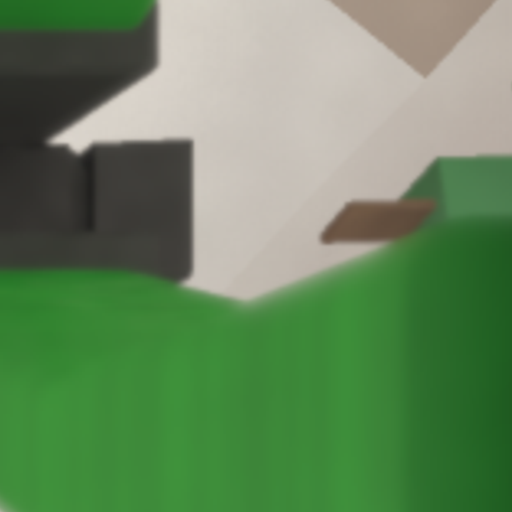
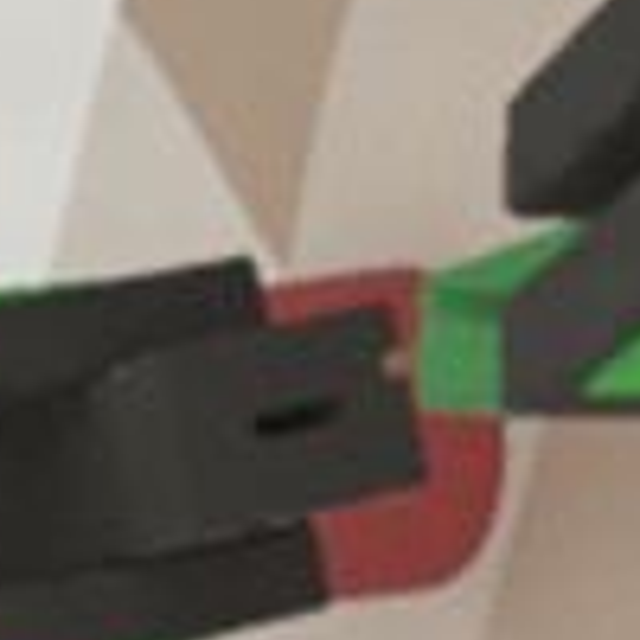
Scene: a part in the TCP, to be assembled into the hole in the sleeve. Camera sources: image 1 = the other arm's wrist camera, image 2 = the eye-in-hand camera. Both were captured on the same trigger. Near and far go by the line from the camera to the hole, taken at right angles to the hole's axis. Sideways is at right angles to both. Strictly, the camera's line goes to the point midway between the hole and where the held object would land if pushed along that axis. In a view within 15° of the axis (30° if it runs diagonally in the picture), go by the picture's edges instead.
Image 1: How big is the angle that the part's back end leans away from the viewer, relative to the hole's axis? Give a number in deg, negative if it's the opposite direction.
-2.2

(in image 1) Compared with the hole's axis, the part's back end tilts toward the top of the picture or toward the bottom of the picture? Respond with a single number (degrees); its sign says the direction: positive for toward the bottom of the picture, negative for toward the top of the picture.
+0.4

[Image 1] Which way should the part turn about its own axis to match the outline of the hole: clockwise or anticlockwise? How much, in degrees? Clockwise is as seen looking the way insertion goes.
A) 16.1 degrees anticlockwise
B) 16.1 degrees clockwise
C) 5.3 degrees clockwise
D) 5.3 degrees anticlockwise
A
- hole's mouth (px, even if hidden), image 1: (153, 232)
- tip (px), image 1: (334, 222)
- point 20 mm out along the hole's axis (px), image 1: (416, 223)
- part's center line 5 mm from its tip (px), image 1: (402, 221)
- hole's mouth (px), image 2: (298, 417)
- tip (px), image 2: (426, 368)
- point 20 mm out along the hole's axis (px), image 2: (494, 349)
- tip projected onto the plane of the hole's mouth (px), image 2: (296, 413)
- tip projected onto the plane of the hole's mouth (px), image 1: (154, 228)

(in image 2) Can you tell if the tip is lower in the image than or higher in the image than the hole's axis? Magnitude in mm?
0.2 mm higher
